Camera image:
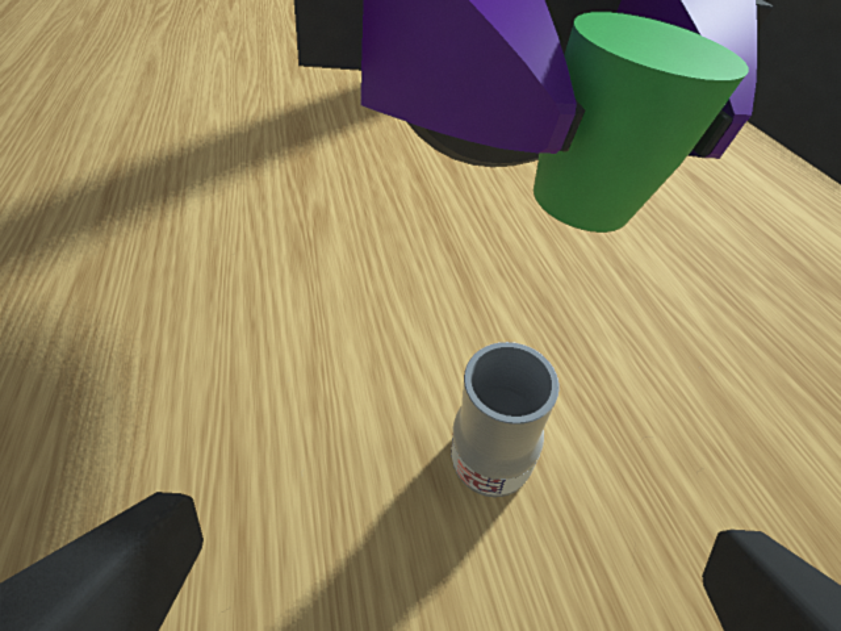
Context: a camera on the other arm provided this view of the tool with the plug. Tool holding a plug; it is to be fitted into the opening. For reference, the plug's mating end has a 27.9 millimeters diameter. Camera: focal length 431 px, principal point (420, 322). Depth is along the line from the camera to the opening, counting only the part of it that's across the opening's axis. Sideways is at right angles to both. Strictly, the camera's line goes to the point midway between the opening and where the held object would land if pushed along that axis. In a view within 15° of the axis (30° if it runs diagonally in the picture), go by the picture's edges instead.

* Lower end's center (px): (580, 201)
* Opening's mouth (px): (511, 379)
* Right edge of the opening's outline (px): (551, 391)
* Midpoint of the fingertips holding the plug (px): (648, 135)
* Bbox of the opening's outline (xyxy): [470, 346, 551, 416]
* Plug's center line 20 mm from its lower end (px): (624, 112)
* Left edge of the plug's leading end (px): (534, 185)
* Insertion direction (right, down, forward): [0.03, 0.61, 0.79]
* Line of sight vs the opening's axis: 32°
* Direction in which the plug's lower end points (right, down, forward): [-0.14, 0.63, 0.76]
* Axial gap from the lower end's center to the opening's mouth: 72.2 mm
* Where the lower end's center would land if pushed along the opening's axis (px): (528, 369)
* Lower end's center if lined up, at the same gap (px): (553, 213)
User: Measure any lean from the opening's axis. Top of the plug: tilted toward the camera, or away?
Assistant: Away
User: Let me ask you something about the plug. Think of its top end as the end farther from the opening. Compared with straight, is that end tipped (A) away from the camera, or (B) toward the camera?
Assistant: A
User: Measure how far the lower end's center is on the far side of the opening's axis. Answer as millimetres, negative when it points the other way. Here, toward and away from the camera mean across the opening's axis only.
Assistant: 6.2
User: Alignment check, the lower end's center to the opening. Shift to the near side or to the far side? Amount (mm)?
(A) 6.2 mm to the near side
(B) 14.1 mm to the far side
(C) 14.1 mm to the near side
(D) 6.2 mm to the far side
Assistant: A
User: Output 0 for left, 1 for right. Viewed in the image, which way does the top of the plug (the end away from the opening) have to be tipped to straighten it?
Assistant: 0
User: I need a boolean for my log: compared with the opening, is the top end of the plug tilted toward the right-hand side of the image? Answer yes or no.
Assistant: yes
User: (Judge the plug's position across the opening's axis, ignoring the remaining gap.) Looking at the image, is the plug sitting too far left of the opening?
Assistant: No
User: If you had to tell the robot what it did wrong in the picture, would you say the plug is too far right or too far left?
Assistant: I'd say it's too far right.
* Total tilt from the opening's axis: 10°
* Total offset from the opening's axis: 7.9 mm
